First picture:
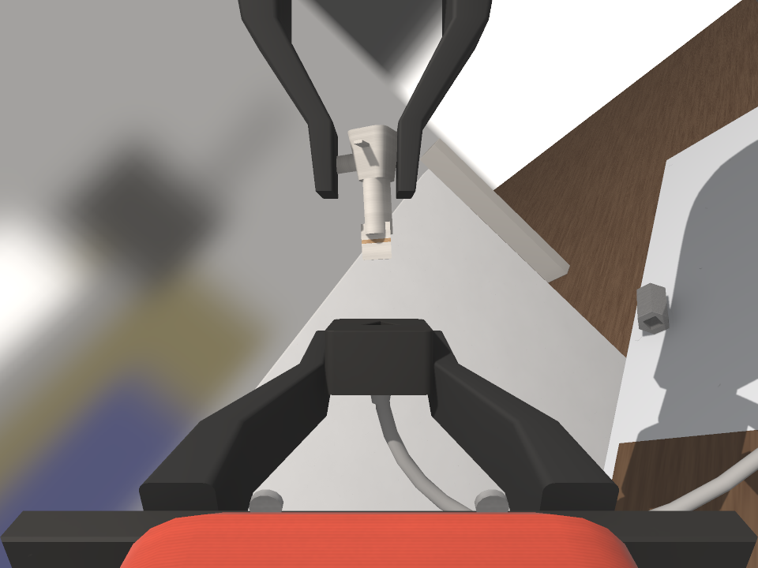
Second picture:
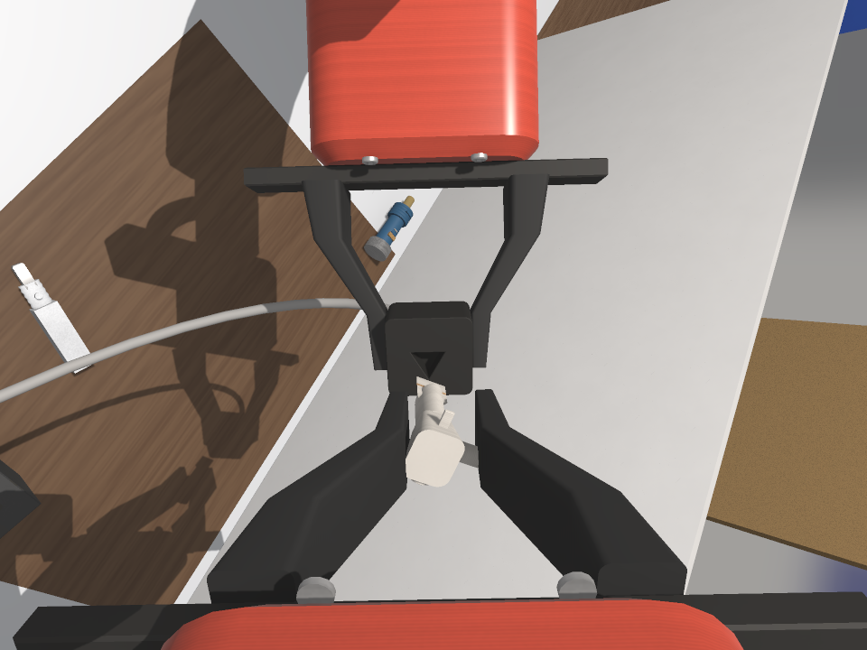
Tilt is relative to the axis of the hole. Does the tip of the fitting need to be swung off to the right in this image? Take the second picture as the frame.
Yes.
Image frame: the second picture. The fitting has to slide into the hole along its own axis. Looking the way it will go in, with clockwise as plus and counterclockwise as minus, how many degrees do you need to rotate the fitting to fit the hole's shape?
-24°
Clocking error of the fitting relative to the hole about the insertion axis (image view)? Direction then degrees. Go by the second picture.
CW 24 deg
